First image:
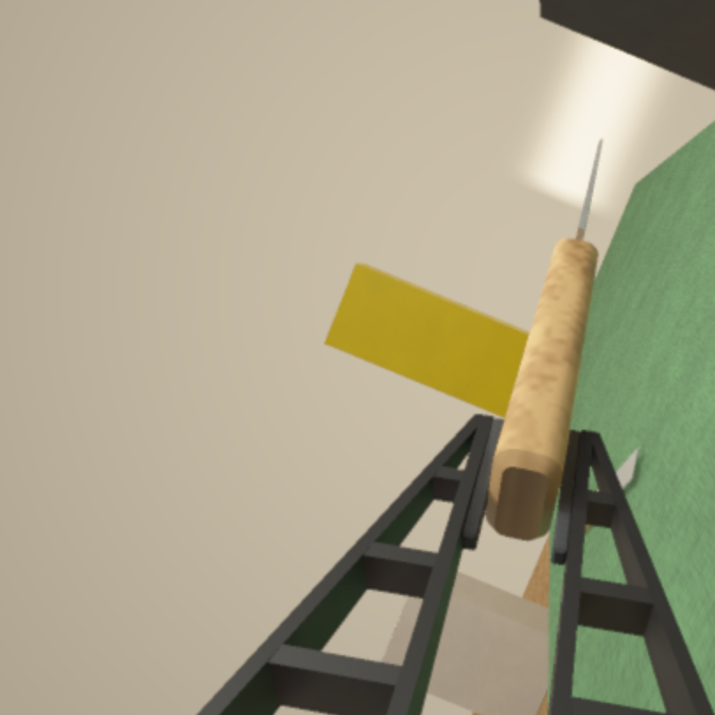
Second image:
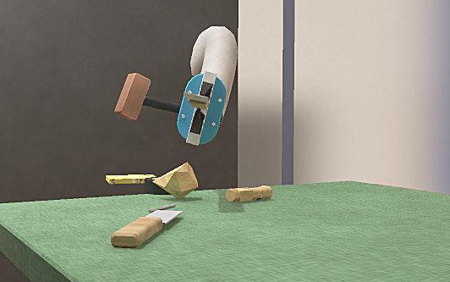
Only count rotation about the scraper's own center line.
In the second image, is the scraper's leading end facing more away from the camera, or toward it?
Toward

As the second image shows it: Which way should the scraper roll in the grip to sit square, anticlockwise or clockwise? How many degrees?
Clockwise, 3 degrees

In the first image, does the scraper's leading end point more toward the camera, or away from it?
Away

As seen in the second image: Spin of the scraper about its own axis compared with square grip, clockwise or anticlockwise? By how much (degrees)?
Anticlockwise, 3 degrees
